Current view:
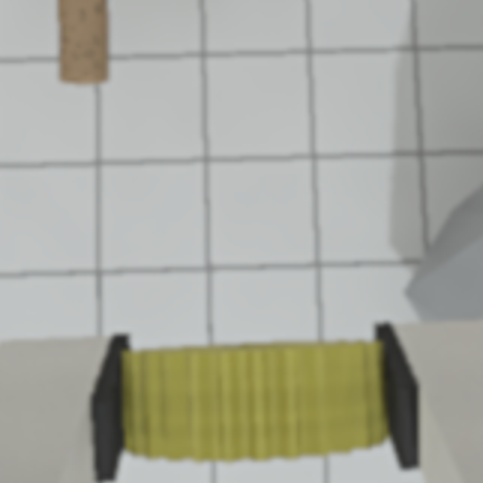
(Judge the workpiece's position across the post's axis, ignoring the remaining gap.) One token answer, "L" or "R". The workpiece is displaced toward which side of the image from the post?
R
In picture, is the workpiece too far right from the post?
Yes
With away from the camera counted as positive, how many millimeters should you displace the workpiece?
6.8 mm
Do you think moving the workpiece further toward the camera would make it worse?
Yes
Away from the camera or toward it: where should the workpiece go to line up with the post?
Away from it
